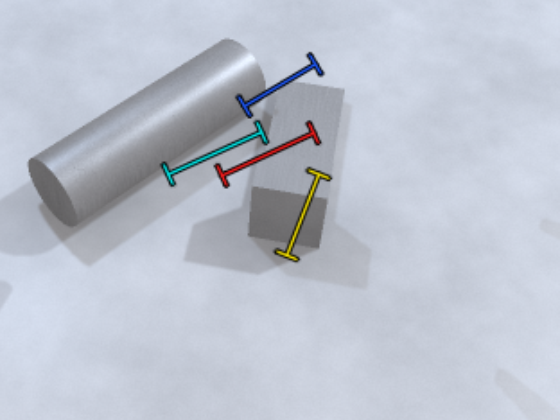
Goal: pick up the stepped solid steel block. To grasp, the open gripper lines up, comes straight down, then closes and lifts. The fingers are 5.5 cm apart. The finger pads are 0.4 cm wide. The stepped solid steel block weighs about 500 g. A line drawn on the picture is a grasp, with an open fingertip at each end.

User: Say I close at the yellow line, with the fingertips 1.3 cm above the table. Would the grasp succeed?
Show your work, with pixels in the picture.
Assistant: Open fingertips: (286, 255) and (318, 174)
Way in: clear.
The fingers overlap it by 2.8 cm from their tips.
Width at the pads: 2.3 cm
Once gripped, the pads press on it about 10° from head-on.
Weight: about 500 g
Center of mass: (295, 172), 2.7 cm horizontally from the middle of where it's gripped
The pads can hold that.
Answer: Yes.
